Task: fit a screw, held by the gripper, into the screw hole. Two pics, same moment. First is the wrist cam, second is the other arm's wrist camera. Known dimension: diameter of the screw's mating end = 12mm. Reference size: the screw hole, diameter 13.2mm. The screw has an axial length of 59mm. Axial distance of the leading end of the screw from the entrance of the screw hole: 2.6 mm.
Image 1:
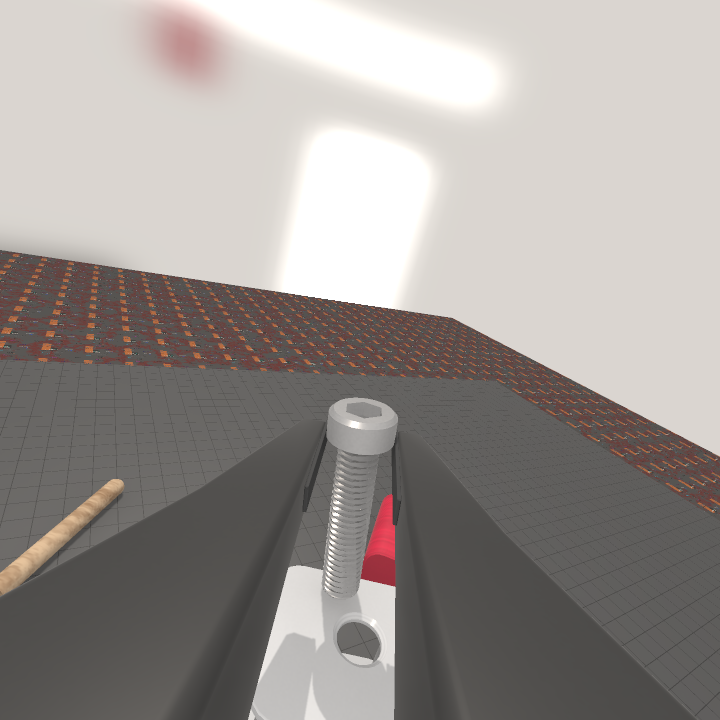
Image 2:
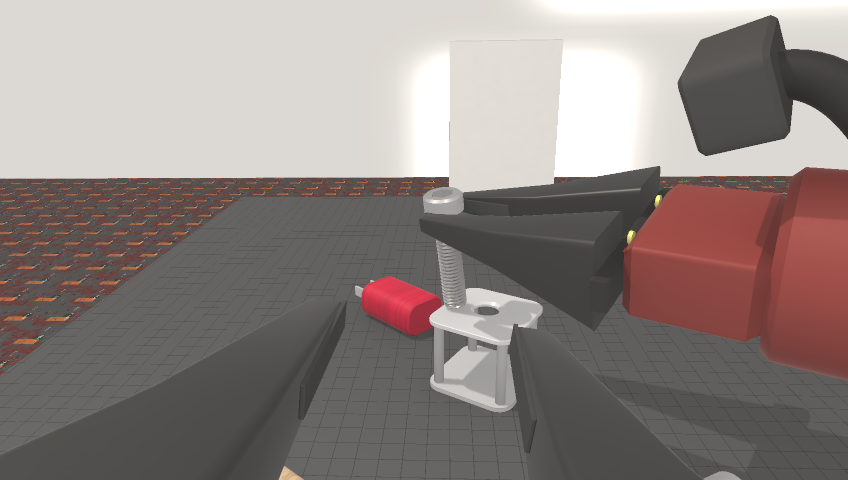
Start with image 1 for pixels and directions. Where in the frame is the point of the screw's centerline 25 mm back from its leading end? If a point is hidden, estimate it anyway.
(349, 517)
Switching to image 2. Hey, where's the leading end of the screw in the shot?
(455, 302)
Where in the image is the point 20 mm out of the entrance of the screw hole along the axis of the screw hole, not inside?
(487, 271)
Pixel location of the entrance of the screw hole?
(486, 308)
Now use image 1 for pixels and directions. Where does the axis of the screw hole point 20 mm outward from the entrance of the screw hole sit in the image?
(380, 587)
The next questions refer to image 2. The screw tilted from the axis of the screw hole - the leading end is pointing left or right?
right
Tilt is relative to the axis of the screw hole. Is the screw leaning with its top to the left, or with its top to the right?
Top to the left
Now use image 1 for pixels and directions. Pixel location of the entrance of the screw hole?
(360, 638)
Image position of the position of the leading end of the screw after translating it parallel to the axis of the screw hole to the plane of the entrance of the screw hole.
(338, 590)
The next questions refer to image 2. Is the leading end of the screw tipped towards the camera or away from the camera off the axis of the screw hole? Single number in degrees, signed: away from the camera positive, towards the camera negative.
6.5
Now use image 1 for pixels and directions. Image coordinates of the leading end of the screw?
(340, 584)
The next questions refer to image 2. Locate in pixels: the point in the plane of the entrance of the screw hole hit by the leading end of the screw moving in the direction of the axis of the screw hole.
(455, 307)
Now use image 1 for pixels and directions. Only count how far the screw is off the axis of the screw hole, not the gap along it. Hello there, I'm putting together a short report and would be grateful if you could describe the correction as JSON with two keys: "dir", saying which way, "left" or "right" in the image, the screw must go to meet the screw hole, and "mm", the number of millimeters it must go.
{"dir": "right", "mm": 11}
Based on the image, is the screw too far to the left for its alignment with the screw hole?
Yes
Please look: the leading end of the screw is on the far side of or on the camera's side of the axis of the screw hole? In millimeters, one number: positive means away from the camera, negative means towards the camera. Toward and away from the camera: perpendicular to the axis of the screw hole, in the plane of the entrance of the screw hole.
11
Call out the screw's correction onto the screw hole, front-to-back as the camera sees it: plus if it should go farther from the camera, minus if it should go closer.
-11 mm
